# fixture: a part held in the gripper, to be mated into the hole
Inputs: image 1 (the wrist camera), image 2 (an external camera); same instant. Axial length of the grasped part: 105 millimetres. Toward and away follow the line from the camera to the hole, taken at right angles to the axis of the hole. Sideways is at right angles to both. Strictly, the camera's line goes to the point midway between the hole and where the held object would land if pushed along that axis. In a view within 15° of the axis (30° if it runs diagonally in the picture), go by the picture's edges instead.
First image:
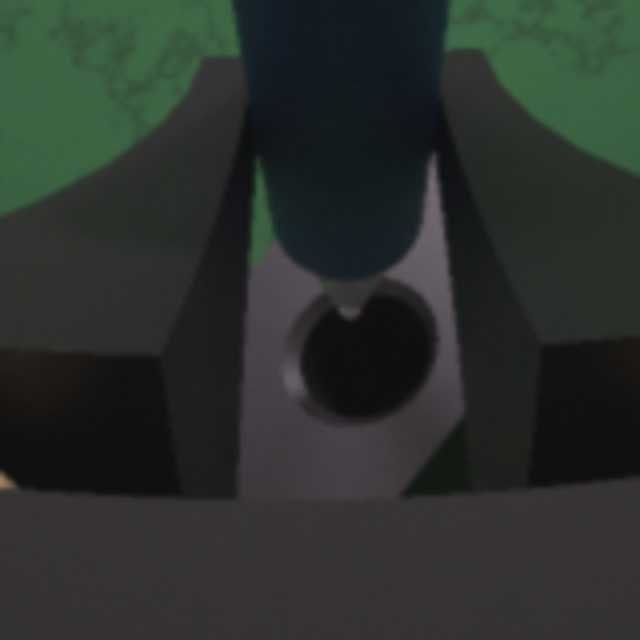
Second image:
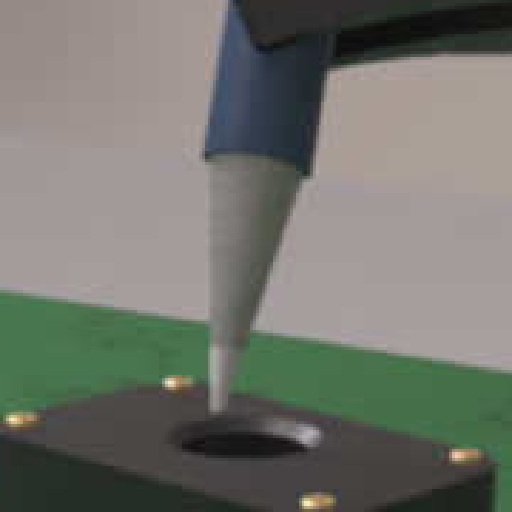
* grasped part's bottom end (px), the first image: (349, 313)
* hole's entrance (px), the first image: (358, 349)
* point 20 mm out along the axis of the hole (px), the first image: (302, 294)
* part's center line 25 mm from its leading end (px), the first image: (348, 252)
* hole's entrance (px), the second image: (245, 437)
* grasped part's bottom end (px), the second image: (217, 412)
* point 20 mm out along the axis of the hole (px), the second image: (246, 309)
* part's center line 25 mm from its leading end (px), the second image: (243, 252)
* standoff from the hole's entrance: 3.8 mm
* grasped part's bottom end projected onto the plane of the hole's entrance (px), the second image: (217, 436)
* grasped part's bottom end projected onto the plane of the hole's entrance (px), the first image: (359, 323)
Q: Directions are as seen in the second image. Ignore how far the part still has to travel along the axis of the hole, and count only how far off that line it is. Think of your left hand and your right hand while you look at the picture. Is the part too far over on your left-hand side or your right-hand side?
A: It's too far over on the left-hand side.
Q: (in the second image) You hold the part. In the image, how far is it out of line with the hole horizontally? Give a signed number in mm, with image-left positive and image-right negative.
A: +4.2 mm
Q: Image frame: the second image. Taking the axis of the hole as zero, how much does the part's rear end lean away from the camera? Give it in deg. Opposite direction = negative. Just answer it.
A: 21
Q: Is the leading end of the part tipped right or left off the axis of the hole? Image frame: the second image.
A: left
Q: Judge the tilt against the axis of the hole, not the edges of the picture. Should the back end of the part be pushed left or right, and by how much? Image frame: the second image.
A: Left, 9°
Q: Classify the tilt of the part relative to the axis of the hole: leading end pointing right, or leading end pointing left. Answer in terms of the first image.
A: left
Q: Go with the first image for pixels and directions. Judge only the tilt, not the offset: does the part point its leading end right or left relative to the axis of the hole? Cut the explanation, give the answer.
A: left
